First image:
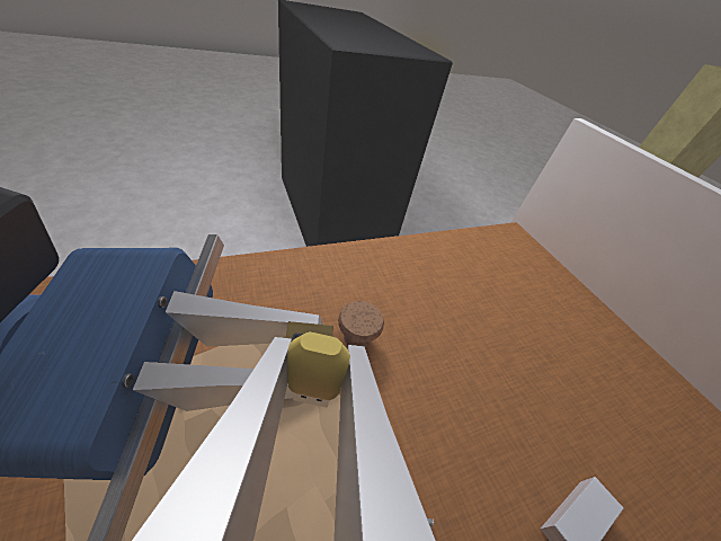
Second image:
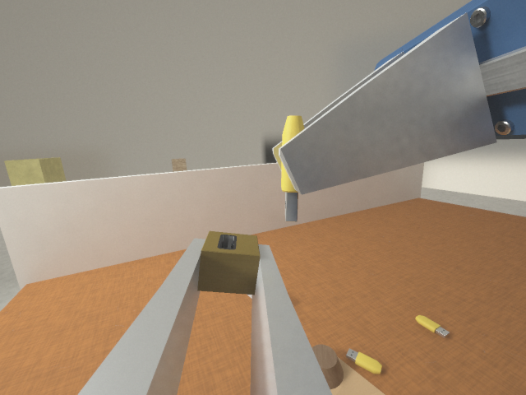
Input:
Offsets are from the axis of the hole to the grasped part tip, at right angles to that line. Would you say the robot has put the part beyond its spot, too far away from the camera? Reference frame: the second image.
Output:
Yes
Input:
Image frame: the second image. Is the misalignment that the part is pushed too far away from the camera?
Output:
Yes
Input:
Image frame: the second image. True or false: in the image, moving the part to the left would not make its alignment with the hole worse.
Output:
True
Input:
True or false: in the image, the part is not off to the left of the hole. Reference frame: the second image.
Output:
True
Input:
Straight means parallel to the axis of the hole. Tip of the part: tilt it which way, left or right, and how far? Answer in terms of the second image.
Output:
7° to the left
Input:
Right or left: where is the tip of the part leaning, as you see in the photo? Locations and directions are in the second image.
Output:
right
